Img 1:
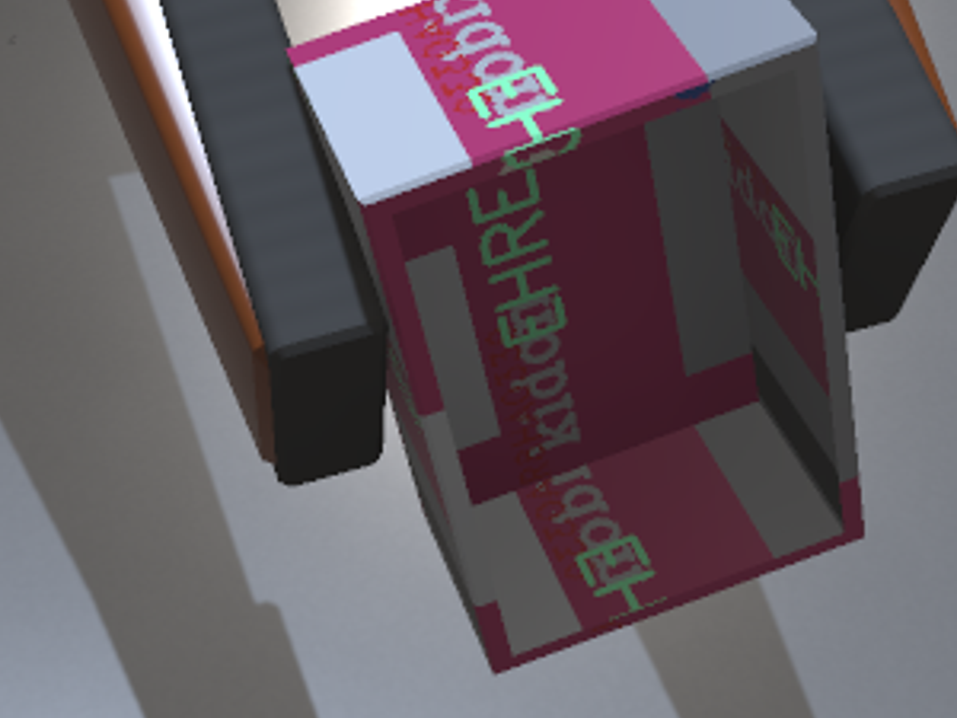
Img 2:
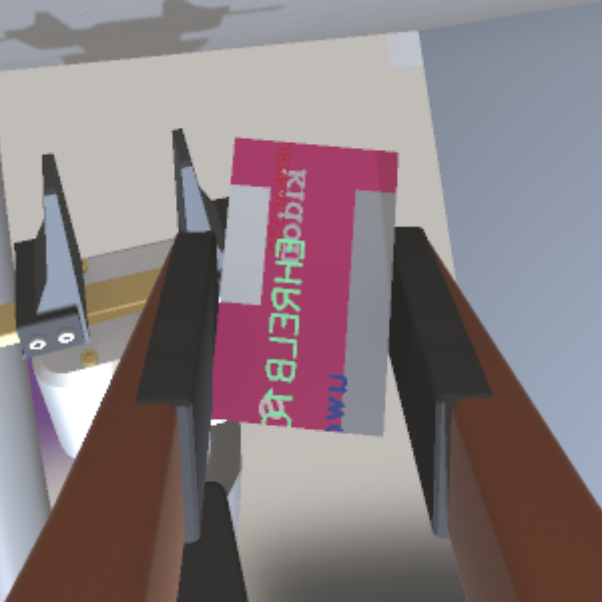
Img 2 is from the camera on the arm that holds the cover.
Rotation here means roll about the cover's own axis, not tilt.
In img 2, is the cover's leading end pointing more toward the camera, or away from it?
Away
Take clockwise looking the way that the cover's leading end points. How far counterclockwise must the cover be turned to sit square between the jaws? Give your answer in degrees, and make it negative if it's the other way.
6
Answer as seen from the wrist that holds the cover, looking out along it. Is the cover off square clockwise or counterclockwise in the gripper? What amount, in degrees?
Clockwise, 6 degrees
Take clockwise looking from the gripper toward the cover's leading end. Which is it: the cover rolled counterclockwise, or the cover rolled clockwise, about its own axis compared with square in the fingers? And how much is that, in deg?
Clockwise, 6 degrees
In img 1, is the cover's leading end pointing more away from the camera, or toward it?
Toward
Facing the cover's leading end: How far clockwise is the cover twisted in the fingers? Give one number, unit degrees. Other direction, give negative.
-6
